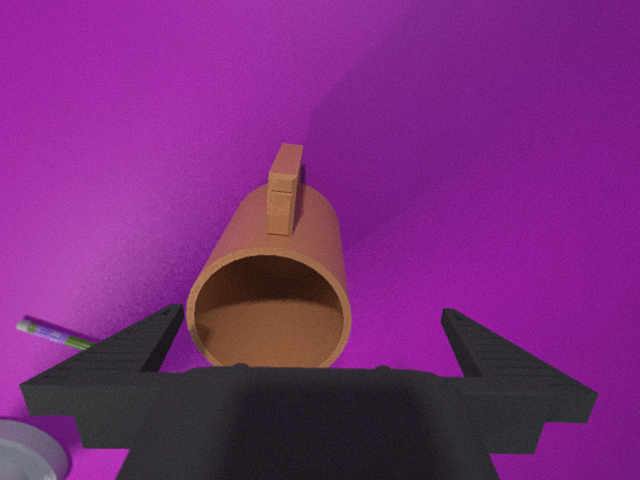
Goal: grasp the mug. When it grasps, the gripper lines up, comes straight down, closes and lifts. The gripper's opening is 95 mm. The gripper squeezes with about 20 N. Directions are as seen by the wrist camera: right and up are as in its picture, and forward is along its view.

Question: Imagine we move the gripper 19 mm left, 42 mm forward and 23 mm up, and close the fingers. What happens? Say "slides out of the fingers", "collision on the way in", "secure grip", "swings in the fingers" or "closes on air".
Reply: secure grip
